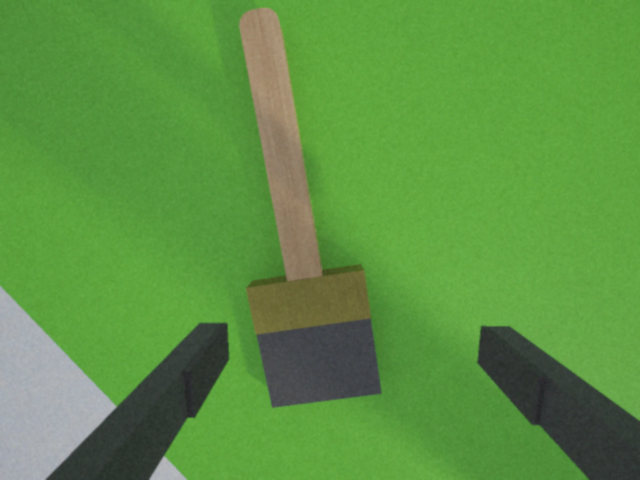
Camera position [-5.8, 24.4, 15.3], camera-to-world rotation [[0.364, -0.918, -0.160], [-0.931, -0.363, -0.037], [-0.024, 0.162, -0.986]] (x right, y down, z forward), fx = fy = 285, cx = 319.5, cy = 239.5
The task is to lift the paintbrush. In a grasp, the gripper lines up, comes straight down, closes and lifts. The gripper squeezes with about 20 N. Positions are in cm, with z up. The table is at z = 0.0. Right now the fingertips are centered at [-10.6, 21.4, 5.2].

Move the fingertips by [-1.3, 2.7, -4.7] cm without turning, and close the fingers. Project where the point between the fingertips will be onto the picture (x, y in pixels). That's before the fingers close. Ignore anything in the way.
[290, 302]

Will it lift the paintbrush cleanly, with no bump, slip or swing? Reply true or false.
true

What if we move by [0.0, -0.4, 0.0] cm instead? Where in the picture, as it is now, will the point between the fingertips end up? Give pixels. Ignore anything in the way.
[361, 346]

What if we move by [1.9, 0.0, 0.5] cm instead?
[374, 303]

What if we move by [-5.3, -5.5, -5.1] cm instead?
[396, 406]

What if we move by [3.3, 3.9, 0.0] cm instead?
[287, 225]

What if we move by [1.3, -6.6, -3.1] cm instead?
[481, 334]

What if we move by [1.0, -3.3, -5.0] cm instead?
[406, 300]

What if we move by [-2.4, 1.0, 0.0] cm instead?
[306, 385]
